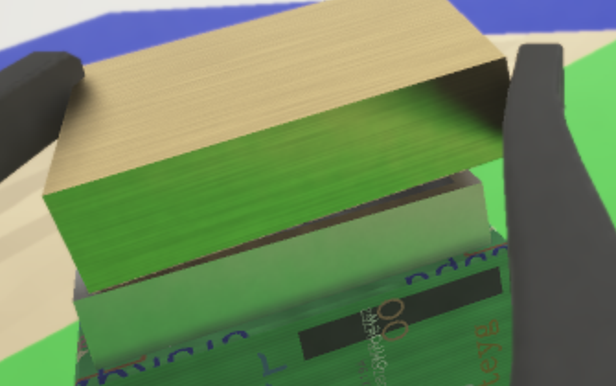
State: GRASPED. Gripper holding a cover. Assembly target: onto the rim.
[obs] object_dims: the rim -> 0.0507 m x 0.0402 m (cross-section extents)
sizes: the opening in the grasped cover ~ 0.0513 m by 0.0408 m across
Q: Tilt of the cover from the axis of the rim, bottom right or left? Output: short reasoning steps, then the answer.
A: Bottom at (298, 148)
10 mm back along its center line: (278, 85)
If it were straight, that would be at (283, 82)
The difference has a component of 6.1 px left
At about 7.48 px/mm, that's 6.1 / 7.48 = 0.8 mm
Its top leans asin(0.8 / 10) = 5° that way, so its bottom points right
Answer: Right

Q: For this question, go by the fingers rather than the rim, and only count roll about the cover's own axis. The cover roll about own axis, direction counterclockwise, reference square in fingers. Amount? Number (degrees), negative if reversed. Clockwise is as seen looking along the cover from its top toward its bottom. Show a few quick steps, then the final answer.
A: Across its bottom, its midline runs from (102, 208) to (475, 93)
Square in the fingers, that would run from (124, 169) to (482, 126)
So it's rolled about 24° counterclockwise
Answer: +24

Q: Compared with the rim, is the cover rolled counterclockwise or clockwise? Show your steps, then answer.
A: Across its bottom, its midline runs from (102, 208) to (475, 93)
Matched to the rim, that would run from (102, 216) to (470, 89)
So it's rolled about 5° clockwise
Answer: Clockwise

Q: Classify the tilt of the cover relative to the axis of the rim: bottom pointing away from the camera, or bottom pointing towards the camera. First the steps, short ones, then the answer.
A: If it were straight, the cover would be seen about 71° from end-on
It's seen about 65° from end-on
Its top leans 71 - 65 = 6° towards the camera, so its bottom points away from the camera
Answer: Away

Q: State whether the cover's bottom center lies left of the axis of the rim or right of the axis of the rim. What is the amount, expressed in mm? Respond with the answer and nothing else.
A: Right, 5.0 mm

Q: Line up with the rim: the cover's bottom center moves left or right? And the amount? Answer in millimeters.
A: Left, 5.0 mm

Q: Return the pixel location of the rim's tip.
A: (269, 184)

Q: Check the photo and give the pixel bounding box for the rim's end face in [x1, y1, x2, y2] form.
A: [72, 106, 482, 301]

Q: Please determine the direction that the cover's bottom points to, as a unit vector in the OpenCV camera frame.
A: [0.16, 0.88, 0.44]

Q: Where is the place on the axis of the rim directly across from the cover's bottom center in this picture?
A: (262, 154)
